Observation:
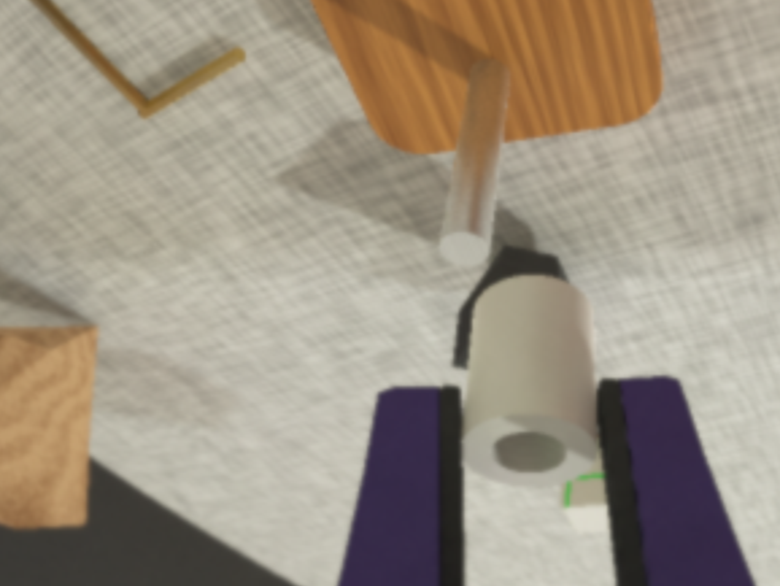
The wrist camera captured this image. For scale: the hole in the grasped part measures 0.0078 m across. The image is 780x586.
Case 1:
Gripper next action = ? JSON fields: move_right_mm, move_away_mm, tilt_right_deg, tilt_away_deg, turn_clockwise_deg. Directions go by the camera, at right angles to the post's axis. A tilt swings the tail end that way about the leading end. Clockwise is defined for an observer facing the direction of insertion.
{"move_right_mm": -9.0, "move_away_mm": -0.2, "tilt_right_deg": -1, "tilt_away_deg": 5, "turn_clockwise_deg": 0}
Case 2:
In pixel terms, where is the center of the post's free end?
(464, 249)
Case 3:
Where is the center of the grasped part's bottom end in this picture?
(533, 315)
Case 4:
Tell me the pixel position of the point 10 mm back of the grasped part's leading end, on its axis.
(531, 384)
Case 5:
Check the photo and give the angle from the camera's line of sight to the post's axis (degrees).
49.2
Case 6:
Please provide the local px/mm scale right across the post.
8.3
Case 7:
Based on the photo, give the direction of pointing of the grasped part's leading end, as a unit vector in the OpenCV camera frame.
[0.07, -0.65, 0.76]
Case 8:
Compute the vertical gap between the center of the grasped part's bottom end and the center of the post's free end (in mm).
8.6
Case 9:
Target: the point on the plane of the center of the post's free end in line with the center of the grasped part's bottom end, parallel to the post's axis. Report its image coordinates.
(537, 258)
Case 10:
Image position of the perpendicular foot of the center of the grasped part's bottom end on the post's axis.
(455, 305)
